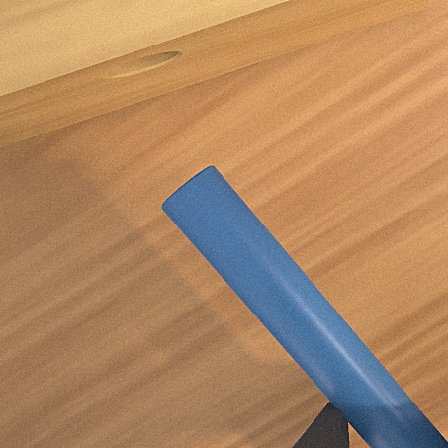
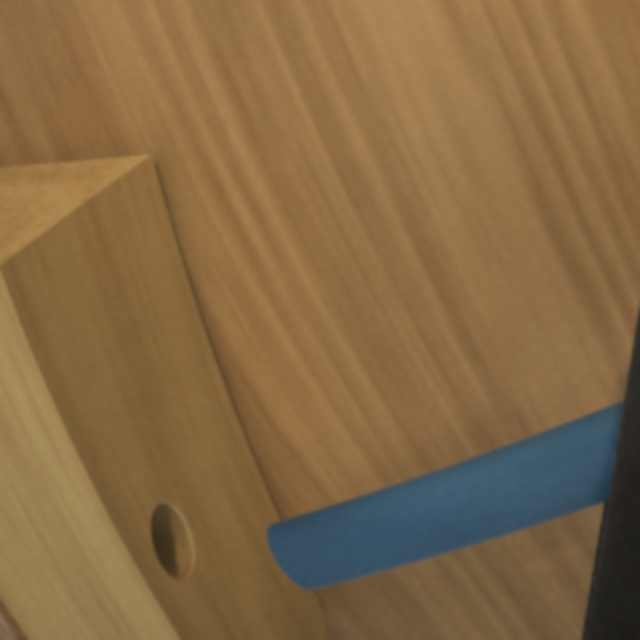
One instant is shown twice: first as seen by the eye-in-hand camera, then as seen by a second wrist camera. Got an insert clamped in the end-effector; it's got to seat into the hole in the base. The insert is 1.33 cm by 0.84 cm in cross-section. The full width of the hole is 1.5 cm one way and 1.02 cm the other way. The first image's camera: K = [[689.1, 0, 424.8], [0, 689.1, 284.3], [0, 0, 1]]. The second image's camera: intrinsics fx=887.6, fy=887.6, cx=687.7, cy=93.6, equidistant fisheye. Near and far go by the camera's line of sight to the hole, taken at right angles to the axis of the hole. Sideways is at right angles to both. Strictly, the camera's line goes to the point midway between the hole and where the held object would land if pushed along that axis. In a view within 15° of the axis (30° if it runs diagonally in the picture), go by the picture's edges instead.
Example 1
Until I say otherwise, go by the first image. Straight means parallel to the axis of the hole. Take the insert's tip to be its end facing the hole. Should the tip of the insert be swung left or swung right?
It should be swung right.

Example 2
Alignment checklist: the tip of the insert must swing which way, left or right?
right

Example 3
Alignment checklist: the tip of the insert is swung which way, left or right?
left

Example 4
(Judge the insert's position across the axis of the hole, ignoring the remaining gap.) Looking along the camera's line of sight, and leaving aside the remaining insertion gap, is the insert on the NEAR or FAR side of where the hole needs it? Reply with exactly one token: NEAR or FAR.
NEAR
